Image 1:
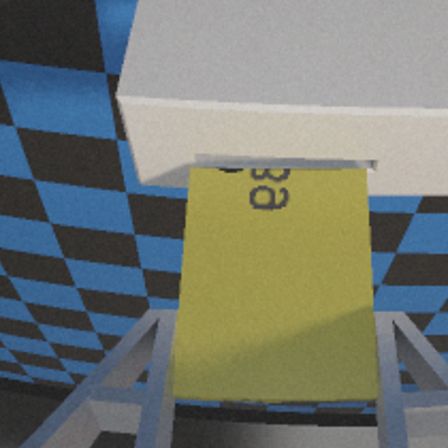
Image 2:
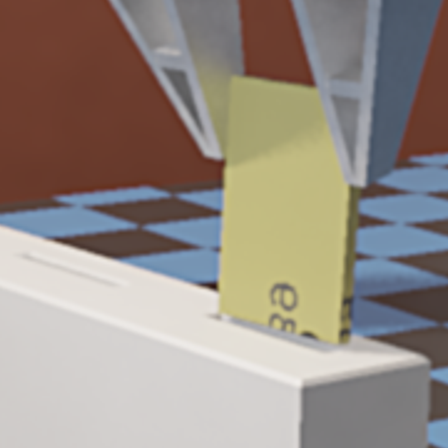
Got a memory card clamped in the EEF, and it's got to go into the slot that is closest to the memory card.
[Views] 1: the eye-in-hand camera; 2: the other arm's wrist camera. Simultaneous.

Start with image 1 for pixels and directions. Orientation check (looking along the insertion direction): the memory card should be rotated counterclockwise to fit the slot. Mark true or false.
False
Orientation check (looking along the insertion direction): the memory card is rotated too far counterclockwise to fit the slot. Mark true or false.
True
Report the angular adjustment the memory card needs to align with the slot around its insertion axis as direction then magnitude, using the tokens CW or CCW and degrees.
CW 1.7
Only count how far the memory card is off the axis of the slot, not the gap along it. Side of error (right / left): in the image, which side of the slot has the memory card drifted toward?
Left
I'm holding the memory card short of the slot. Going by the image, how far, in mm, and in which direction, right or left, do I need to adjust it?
1 mm, right
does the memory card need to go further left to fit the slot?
no
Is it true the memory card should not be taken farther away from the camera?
Yes
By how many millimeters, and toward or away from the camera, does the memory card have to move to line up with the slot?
1 mm toward the camera.
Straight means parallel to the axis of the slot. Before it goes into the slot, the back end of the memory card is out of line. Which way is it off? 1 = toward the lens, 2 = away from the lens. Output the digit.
2
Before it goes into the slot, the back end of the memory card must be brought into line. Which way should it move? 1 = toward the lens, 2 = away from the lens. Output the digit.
1
